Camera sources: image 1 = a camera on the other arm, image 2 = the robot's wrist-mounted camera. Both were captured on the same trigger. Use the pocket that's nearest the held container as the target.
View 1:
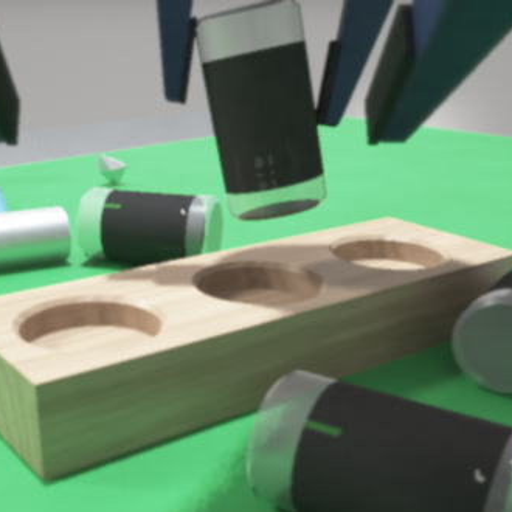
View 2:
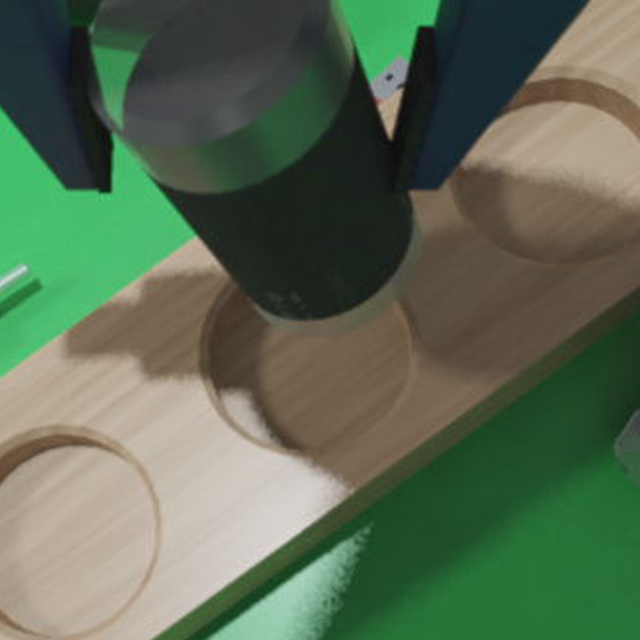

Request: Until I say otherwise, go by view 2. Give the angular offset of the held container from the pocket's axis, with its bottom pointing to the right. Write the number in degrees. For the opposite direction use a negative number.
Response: 11
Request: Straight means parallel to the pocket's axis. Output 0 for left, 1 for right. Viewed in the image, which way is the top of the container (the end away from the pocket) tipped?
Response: 0
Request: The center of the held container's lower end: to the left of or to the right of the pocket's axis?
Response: right
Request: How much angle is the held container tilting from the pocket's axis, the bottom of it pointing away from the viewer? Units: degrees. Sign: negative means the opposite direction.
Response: -6
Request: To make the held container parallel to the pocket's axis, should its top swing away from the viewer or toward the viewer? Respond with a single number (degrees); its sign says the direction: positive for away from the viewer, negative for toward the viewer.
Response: -6
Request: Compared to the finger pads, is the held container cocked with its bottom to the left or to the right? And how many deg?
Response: 20° right
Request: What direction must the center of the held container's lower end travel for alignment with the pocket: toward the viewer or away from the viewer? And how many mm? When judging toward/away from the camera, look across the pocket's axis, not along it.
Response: 8 mm toward
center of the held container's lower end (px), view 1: (278, 209)
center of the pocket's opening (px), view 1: (258, 281)
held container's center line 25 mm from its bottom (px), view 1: (265, 130)
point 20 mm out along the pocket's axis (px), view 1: (261, 220)
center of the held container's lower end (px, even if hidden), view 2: (332, 257)
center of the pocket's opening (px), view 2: (307, 348)
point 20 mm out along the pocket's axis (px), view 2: (298, 311)
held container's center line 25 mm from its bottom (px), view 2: (288, 180)
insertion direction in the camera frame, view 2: [0.14, 0.20, 0.97]
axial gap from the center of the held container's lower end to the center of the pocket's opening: 21 mm
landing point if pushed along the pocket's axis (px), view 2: (338, 302)
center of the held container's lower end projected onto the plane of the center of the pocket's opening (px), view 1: (275, 272)
